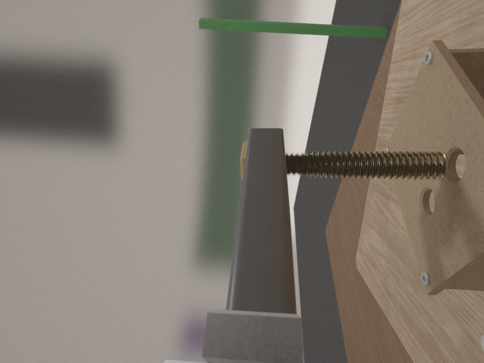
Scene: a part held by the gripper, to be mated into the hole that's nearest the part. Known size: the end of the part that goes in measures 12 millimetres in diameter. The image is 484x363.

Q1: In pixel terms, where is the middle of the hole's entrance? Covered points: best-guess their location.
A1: (453, 164)

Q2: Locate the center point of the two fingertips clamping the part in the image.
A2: (266, 149)

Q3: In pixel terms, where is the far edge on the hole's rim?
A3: (445, 164)

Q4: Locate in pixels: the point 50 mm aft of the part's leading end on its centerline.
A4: (314, 164)

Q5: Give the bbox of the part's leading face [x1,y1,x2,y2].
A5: [434, 151, 449, 179]

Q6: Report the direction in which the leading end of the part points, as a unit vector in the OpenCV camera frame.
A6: [0.98, 0.02, -0.17]

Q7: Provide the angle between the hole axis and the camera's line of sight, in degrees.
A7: 61 degrees

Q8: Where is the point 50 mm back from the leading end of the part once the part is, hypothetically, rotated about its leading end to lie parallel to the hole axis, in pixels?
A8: (315, 164)

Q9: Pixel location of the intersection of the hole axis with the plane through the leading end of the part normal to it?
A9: (443, 164)

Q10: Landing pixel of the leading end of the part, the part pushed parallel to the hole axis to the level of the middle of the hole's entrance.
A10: (452, 165)

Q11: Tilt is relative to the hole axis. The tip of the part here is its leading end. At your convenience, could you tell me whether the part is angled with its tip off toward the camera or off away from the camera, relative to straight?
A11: Toward

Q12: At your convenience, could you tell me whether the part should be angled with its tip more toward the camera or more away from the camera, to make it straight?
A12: Away
